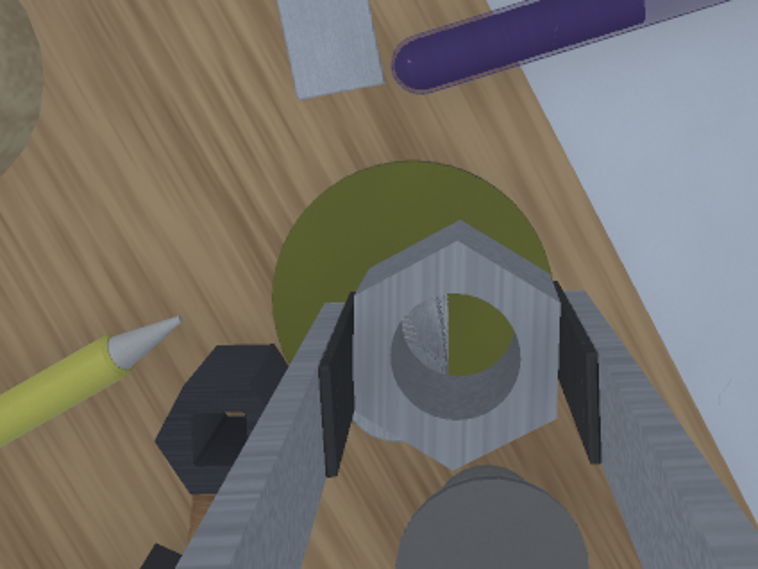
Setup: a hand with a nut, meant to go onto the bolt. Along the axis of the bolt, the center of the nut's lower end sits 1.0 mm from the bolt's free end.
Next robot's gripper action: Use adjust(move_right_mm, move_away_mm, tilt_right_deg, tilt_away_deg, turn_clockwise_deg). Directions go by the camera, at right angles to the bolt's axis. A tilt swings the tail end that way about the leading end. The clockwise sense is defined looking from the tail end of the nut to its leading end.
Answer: adjust(-10.6, 14.5, 3, 0, 0)

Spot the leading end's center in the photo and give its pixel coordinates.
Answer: (458, 321)

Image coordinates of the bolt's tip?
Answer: (395, 393)

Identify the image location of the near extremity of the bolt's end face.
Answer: (397, 345)

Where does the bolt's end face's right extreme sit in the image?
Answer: (444, 395)

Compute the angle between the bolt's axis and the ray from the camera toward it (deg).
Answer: 25°

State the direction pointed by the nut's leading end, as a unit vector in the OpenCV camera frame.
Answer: [0.05, -0.09, 0.99]

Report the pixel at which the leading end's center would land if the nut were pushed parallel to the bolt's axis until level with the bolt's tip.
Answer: (458, 319)

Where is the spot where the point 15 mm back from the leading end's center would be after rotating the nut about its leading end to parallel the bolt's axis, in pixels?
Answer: (460, 353)

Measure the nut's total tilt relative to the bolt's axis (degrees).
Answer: 3°
